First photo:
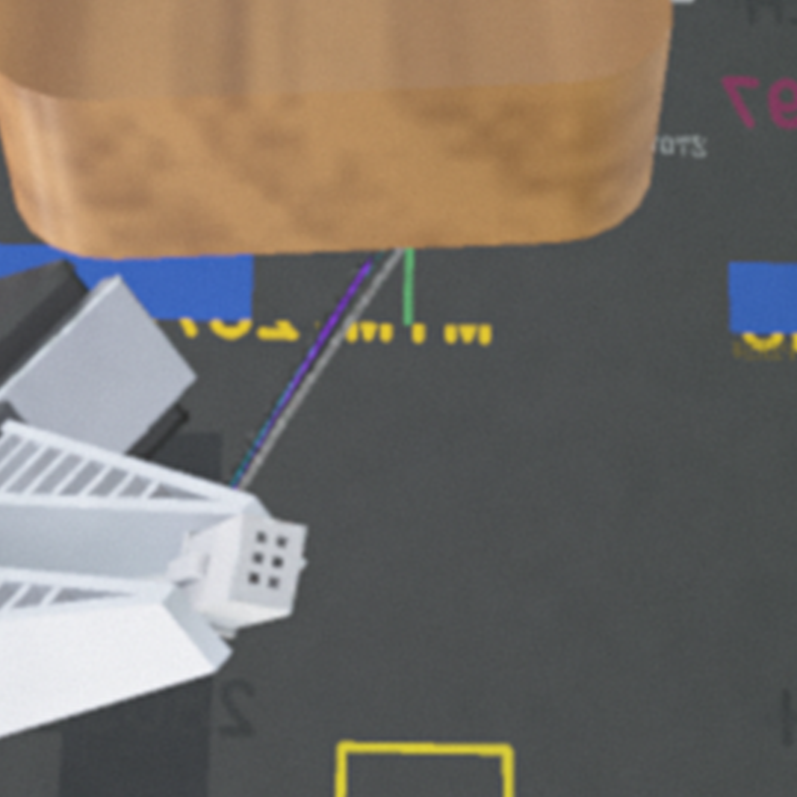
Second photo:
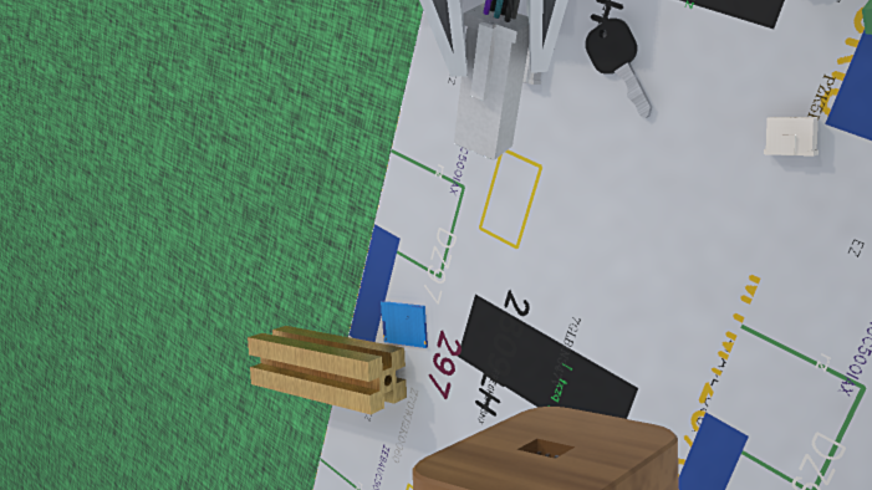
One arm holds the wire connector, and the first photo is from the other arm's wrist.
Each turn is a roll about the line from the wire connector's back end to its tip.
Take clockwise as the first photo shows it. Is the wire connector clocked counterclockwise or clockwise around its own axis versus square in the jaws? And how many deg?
32° counterclockwise
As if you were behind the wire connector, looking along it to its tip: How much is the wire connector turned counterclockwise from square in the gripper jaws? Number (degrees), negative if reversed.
-32
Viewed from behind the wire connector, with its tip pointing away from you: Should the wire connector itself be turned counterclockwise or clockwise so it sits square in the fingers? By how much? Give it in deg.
32° counterclockwise
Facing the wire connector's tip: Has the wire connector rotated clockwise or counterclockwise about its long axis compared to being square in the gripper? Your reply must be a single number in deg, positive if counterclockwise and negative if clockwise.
32
